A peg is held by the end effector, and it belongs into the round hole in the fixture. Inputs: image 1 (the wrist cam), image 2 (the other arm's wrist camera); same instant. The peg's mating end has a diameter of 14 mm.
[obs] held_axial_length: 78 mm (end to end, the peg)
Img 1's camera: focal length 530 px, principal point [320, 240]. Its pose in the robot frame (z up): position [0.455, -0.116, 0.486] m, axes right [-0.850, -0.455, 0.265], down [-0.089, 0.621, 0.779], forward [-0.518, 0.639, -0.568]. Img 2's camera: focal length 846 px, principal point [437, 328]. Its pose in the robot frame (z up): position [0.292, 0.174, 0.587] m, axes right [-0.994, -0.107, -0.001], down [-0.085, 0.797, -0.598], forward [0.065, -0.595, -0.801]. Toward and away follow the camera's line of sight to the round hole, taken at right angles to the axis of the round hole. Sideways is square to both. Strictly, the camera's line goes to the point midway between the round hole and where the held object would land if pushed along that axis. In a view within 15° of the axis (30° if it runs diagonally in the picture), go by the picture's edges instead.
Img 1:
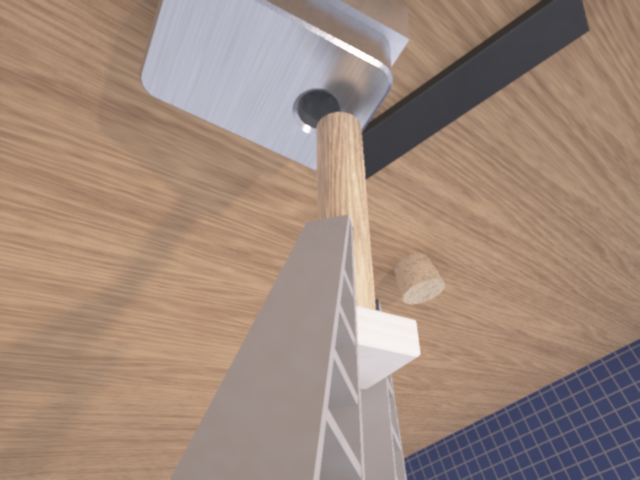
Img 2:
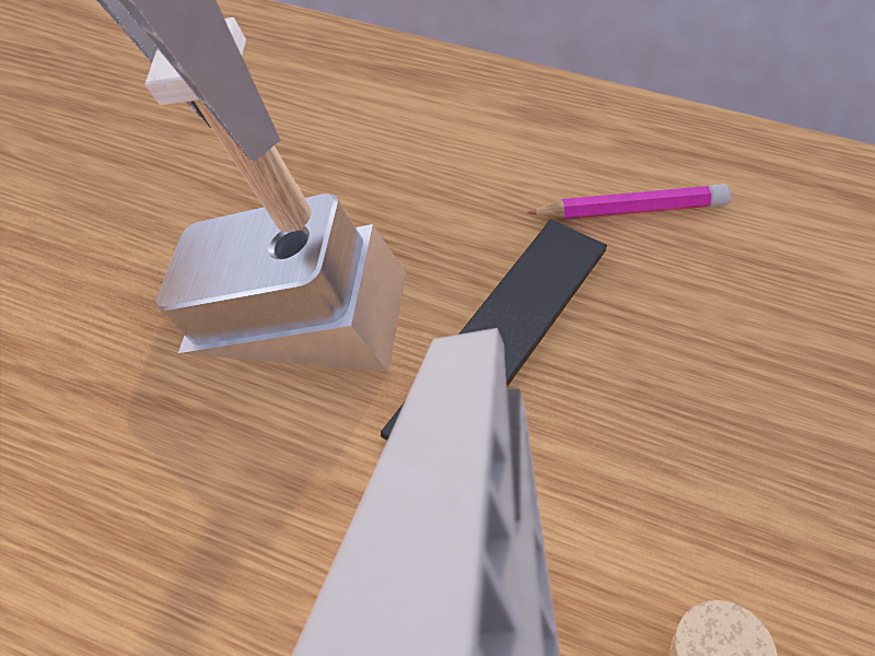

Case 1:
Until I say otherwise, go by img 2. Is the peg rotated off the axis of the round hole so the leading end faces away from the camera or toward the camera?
away
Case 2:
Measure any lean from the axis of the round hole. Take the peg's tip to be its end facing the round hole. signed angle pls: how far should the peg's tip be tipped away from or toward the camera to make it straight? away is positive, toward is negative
-10.5°
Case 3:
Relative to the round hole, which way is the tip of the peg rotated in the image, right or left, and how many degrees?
Left, 2.5 degrees
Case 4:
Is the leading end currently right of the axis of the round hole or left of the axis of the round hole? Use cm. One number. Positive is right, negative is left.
0.68
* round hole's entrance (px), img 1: [318, 112]
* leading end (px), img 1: [338, 129]
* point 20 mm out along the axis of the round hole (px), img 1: [313, 147]
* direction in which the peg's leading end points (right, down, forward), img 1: [-0.01, -0.81, 0.59]
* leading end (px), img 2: [293, 216]
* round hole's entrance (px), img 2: [288, 241]
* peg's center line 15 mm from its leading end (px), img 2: [276, 189]
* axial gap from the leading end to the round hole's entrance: 0.91 cm
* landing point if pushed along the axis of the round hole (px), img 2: [305, 233]
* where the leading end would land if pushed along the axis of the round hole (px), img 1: [339, 114]
